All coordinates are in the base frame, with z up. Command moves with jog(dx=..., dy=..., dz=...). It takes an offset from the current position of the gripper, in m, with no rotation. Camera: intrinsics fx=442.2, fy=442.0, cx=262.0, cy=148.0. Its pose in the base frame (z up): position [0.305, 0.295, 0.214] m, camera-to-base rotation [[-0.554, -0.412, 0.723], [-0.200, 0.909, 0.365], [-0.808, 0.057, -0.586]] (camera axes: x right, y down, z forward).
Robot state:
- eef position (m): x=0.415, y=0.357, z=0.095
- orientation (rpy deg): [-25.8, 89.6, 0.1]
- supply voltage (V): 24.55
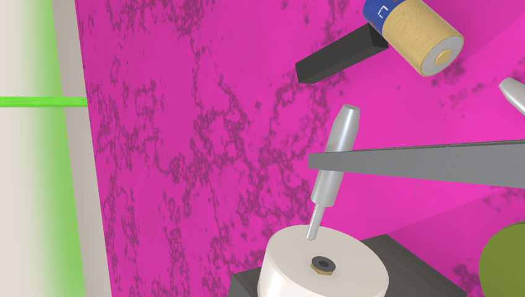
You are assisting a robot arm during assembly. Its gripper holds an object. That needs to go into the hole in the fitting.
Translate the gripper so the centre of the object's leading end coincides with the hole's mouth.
jog(dx=-0.006, dy=0.010, dz=-0.006)
